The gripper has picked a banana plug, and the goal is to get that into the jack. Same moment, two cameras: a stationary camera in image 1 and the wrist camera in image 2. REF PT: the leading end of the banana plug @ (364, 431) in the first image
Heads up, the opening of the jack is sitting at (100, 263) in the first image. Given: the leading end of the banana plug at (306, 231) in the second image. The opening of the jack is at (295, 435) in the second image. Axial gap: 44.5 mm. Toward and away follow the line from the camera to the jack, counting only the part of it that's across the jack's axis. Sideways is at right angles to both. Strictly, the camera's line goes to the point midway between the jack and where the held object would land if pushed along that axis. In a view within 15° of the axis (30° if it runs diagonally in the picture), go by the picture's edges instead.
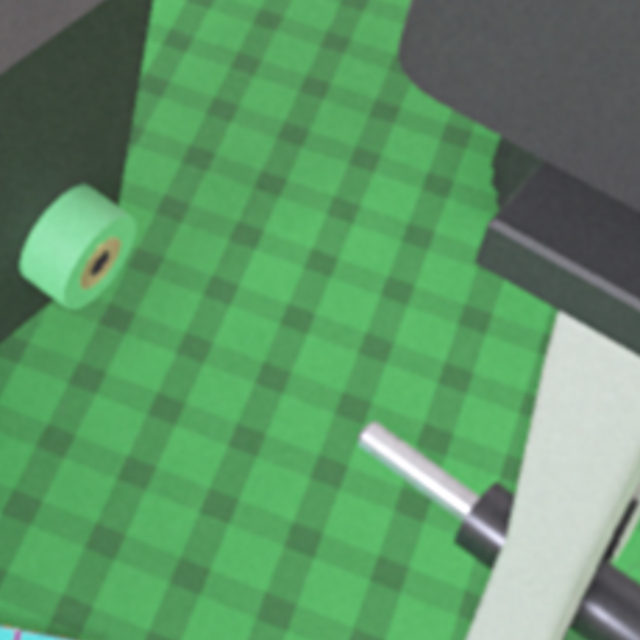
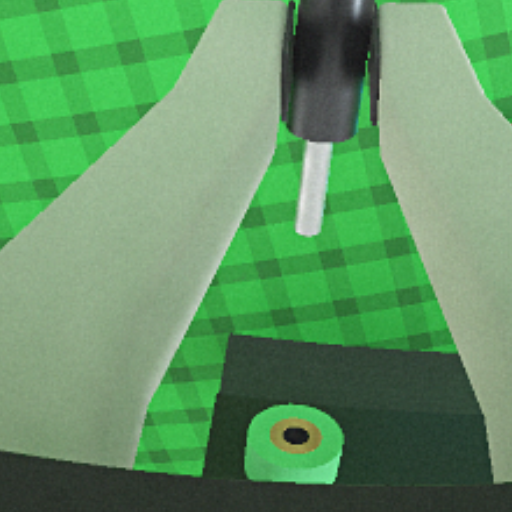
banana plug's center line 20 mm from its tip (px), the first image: (488, 522)
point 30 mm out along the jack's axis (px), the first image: (265, 384)
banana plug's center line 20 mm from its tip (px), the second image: (322, 113)
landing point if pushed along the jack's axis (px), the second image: (277, 436)
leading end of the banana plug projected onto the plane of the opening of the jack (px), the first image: (114, 249)
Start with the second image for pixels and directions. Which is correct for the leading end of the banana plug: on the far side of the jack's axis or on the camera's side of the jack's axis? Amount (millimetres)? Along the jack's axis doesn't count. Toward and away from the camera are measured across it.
0.7 mm to the camera's side
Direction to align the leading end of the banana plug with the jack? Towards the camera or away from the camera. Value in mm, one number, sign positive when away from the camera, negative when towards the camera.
+0.7
